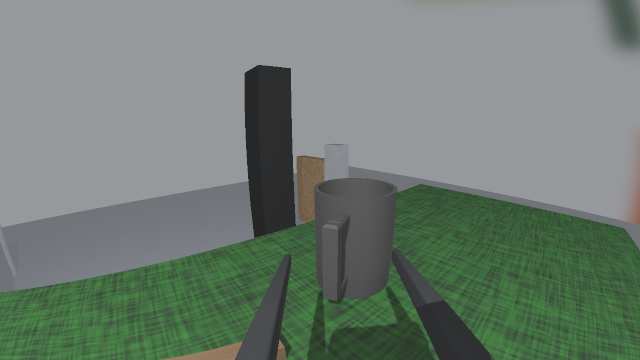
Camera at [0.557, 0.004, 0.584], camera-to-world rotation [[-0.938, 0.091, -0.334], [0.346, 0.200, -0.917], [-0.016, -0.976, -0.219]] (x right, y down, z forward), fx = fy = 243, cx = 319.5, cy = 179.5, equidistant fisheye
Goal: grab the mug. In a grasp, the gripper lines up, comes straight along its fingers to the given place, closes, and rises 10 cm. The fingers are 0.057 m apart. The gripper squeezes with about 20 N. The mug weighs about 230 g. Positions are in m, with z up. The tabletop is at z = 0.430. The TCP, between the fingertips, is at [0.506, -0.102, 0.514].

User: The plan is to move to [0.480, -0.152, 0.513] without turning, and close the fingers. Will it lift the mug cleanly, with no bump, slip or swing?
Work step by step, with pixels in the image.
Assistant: Open fingertips: [307, 221] and [380, 218]
Their height above the table: 0.083 m
Way in: clear.
The fingers overlap it by 0.020 m from their tips.
Width at the pads: 0.018 m
Once gripped, the pads press on it head-on.
Weight: about 230 g
Center of mass: [352, 243]
The pads can hold that.
Answer: Yes.
